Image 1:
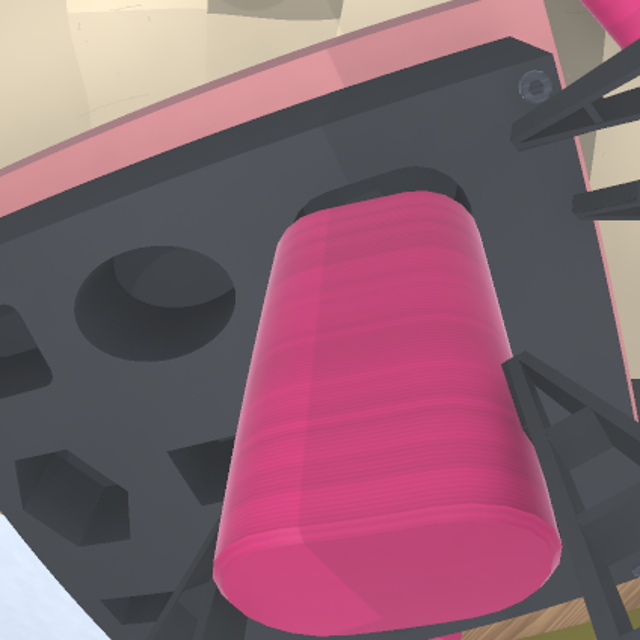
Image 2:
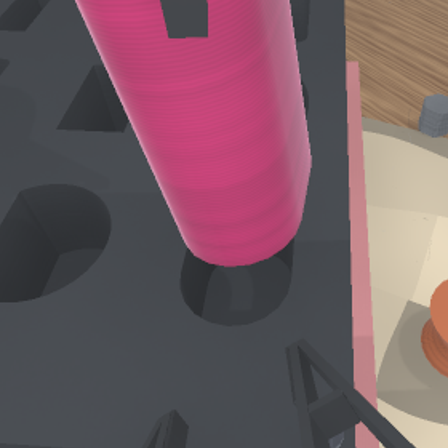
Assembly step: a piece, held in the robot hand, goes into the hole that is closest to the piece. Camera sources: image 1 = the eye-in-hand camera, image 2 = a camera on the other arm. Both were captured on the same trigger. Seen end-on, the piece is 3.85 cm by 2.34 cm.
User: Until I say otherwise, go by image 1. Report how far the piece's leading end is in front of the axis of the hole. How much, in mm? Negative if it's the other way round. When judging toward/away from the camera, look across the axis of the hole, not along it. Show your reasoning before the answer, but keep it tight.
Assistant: Image 1: tip at x=377, y=253, hole at x=380, y=234
Image 2: tip at x=251, y=194, hole at x=240, y=248
Let g be the gap along the axis, d the offset away from image 1's camera, and s the offset to the right in image 1
s ≈ -0.8 mm
In image 1 it looks 3.5 mm out along the axis: 0.36 g + 0.93 d + 0.01 s = 3.5
In image 2 it looks 10.5 mm out along the axis: 0.59 g + 0.41 d - 0.69 s = 10.5
Solving: g = 19.5 mm, d = -3.8 mm
Answer: 3.8

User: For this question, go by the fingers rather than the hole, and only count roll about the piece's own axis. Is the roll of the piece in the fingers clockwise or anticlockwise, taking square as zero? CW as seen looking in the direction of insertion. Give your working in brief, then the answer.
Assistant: Across its tip, its midline runs from x=286, y=272 to x=471, y=233
Square in the fingers, that would run from x=298, y=293 to x=461, y=209
So it's rolled about 17° clockwise
Answer: clockwise

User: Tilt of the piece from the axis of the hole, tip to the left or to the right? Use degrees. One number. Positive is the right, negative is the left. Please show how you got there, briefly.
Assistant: Tip at x=377, y=253
50 mm back along its center line: x=380, y=459
If it were straight, that would be at x=381, y=414
The difference has a component of 3.0 px to the left
At about 8.17 px/mm, that's 3.0 / 8.17 = 0.4 mm
Its rear end leans asin(0.4 / 50) = 0° that way
Answer: 0

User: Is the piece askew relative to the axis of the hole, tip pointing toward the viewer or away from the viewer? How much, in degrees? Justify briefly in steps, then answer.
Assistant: Tip at x=377, y=253
50 mm back along its center line: x=380, y=459
If it were straight, that would be at x=381, y=414
The difference has a component of 48.4 px away from the viewer
At about 6.31 px/mm, that's 48.4 / 6.31 = 7.7 mm
Its rear end leans asin(7.7 / 50) = 9° that way, so its tip points toward the viewer
Answer: 9 degrees toward

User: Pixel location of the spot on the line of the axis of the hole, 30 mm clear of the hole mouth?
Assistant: x=382, y=296

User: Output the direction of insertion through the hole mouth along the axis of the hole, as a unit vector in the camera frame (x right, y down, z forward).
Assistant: [-0.10, -0.32, 0.94]

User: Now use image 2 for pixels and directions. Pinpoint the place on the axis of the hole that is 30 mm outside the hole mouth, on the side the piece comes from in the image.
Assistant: x=228, y=155

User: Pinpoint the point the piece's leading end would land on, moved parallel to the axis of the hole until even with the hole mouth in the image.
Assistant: x=255, y=250

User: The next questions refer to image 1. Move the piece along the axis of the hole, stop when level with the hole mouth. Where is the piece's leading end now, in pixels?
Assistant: x=376, y=217

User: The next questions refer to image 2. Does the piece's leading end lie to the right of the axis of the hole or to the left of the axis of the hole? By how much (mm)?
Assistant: 3.6 mm right

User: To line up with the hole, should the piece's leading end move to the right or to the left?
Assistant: left
